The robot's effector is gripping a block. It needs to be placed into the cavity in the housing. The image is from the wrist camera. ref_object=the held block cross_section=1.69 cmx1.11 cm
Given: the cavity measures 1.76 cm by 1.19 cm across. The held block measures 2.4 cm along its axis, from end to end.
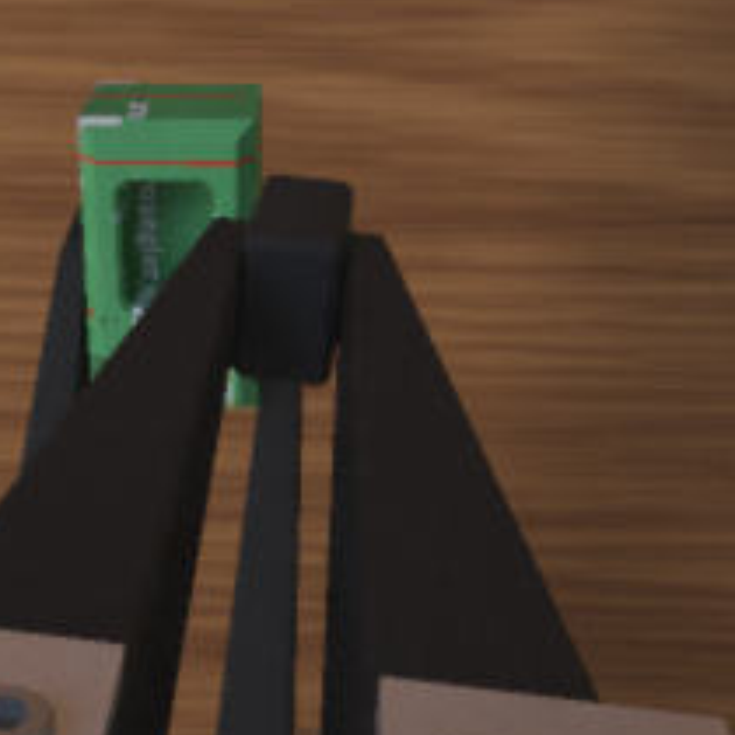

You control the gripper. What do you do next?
Tilt the block's tail end 4° to the right and 2° further from the camera, pivoting on its leading end. Roll it 4° anticlockwise, as seen from its tail end. Shift the block 16.5 mm to the left and 6.0 mm further from the camera. Then slide it straight in.
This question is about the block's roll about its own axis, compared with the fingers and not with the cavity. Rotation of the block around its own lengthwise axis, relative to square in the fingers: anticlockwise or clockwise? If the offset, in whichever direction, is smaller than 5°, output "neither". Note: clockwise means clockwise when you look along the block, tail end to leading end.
neither
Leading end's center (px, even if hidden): [304, 239]
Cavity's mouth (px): [168, 248]
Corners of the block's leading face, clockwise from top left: [272, 178], [347, 186], [337, 300], [264, 291]
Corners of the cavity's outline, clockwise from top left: [118, 182], [213, 184], [216, 313], [124, 311]
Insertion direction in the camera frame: [0.07, -0.31, 0.95]
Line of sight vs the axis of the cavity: 25°
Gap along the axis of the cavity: 2.6 mm
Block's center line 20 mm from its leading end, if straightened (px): [298, 311]
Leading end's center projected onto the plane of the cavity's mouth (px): [305, 231]
